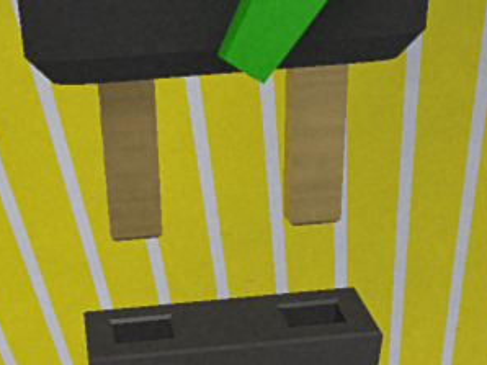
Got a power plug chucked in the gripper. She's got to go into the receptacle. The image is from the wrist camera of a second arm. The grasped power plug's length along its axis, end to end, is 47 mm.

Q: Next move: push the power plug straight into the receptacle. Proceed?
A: No. Swing the power plug's rear end 2° right and 10° toward the camera, pivoting on its leading end. Shift the power plug 0.9 mm right and 5.2 mm toward the camera. Then slide it straight in.
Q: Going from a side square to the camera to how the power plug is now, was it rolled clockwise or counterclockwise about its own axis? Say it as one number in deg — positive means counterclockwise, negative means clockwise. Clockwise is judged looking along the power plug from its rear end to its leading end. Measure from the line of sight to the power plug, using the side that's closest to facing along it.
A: 9
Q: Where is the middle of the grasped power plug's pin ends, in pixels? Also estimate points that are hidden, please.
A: [224, 228]
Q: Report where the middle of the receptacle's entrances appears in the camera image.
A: [228, 320]
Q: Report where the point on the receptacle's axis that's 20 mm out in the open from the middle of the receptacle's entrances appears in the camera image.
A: [233, 163]
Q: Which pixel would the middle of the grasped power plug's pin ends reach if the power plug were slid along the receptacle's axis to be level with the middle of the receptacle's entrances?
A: [222, 300]
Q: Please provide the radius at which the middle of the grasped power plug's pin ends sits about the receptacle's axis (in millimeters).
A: 5.3 mm
